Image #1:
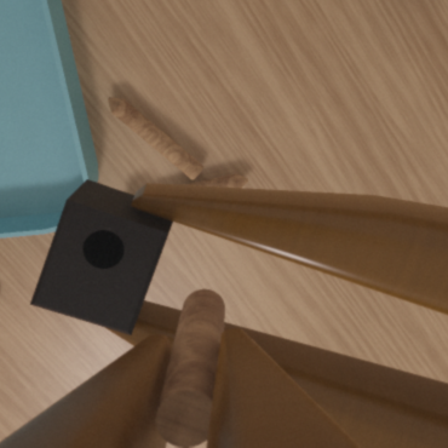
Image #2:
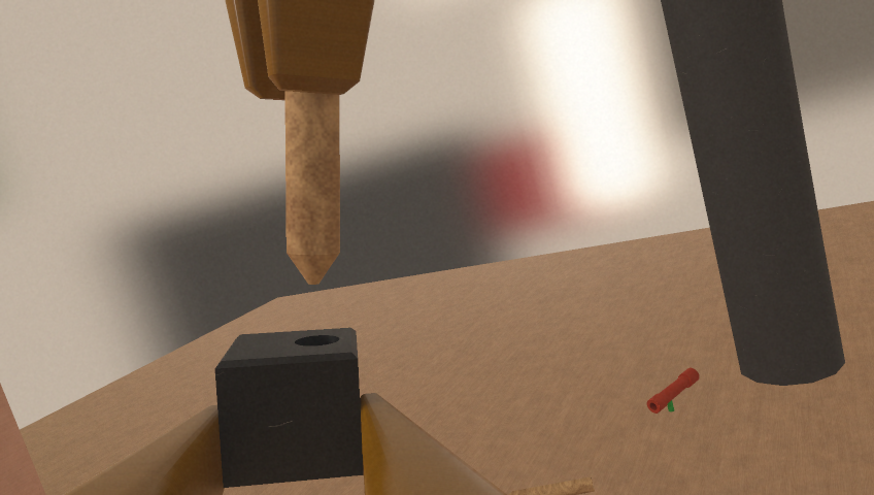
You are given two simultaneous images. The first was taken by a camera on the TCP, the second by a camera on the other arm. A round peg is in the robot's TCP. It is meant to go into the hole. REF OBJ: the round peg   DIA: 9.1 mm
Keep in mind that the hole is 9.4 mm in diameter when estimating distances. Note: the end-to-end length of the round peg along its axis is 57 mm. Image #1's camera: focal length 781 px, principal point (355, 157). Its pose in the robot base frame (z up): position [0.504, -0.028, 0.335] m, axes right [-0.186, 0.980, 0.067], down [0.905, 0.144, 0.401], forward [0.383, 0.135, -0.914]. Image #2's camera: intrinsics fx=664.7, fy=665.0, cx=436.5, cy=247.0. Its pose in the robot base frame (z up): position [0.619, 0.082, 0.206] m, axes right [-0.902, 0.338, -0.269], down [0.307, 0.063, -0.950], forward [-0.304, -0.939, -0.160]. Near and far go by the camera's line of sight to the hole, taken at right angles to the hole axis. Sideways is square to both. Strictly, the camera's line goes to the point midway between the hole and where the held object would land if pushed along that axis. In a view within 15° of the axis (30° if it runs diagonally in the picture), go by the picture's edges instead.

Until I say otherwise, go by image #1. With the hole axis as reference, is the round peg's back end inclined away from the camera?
No
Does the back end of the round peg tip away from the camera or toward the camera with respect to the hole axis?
Toward
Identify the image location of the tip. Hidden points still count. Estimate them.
(205, 301)
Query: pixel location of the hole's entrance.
(103, 249)
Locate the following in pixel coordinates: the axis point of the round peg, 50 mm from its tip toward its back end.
(190, 398)
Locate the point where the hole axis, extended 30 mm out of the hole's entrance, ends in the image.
(75, 293)
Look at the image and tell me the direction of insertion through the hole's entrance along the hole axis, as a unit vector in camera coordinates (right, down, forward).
[-0.13, -0.17, 0.98]
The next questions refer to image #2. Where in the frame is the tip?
(313, 283)
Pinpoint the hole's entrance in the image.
(317, 340)
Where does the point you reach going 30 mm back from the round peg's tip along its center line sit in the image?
(312, 107)
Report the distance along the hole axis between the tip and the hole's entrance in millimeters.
16.0 mm
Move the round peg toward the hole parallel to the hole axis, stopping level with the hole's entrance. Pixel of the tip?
(318, 374)
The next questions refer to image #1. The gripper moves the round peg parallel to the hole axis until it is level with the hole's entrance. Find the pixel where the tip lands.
(208, 278)
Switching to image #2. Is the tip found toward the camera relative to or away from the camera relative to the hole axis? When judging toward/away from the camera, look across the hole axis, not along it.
Toward
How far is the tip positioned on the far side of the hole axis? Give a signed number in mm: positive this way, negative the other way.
-25.4
